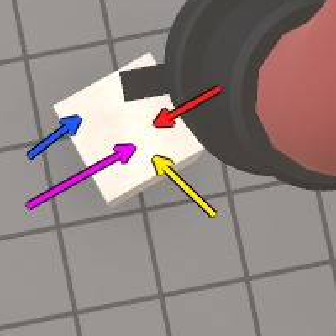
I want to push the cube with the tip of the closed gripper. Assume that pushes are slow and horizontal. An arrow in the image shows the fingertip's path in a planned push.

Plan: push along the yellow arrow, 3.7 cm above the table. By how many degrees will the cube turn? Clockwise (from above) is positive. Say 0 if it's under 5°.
0
